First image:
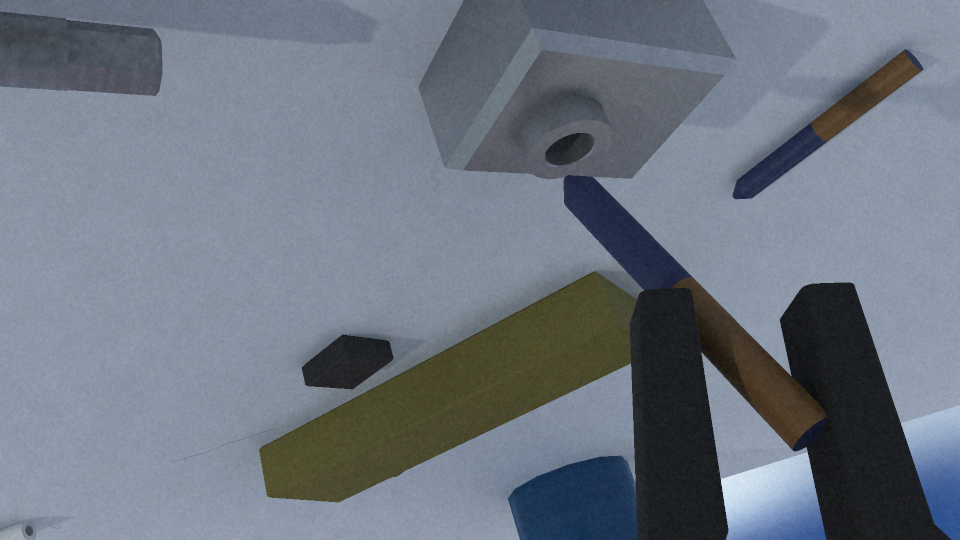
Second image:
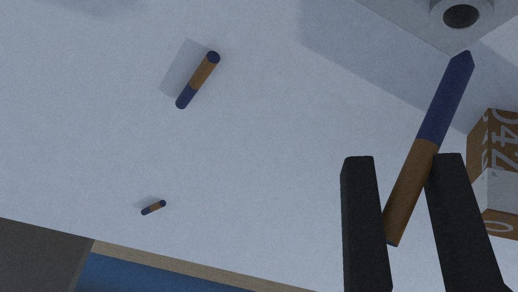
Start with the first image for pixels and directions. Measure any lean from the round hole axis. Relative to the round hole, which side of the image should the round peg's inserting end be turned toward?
Right

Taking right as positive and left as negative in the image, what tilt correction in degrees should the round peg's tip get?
17°

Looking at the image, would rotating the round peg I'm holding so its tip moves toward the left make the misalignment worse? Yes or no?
Yes

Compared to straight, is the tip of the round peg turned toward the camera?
No

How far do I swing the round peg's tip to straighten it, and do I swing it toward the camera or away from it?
8°, toward the camera

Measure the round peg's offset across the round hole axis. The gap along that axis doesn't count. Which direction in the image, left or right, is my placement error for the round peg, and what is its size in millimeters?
Left, 2.0 mm

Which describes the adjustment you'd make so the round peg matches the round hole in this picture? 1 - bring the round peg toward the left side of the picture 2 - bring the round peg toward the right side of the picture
2

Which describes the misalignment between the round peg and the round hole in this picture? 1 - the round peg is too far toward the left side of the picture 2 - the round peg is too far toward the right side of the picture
1

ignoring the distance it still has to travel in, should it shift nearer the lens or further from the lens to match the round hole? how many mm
further from the lens, 4.1 mm

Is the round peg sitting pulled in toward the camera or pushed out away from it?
Pulled in toward the camera, 4.1 mm.

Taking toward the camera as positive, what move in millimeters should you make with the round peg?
-4.1 mm
